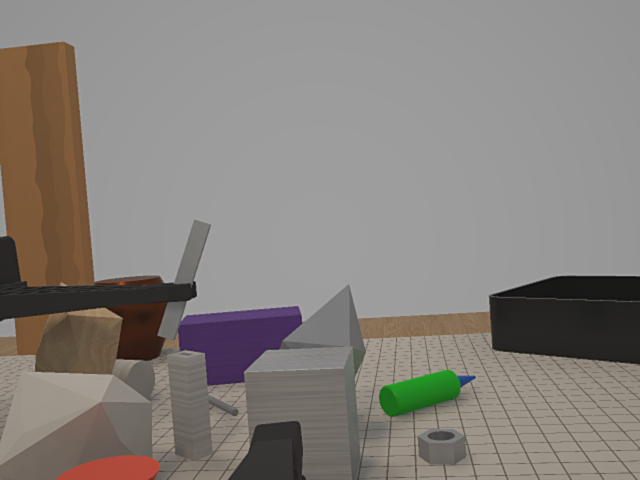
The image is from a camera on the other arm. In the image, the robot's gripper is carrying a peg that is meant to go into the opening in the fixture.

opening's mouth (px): (185, 354)
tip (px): (166, 337)
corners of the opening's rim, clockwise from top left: (177, 354), (183, 352), (194, 354), (187, 355)
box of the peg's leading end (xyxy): [157, 335, 174, 340]
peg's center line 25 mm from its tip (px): (180, 291)
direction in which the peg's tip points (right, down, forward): [-0.29, 0.95, -0.05]
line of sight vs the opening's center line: 79°
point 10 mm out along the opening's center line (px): (184, 334)
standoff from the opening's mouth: 0.91 cm
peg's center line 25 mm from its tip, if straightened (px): (162, 289)
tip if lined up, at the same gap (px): (184, 336)
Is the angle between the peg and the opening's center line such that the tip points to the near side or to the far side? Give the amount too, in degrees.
0°
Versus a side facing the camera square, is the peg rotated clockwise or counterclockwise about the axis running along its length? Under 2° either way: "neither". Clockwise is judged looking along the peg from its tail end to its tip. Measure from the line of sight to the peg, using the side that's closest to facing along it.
clockwise
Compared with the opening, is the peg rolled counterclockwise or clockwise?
counterclockwise
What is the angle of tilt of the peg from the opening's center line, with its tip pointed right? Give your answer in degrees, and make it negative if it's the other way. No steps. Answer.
-22
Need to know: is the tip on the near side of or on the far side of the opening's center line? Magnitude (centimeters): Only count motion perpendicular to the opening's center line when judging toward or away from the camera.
Can't tell exactly from this view: probably between 0.20 cm to the near side and 1.00 cm to the far side. I'd look again from closer, or from another side.
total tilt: 22°
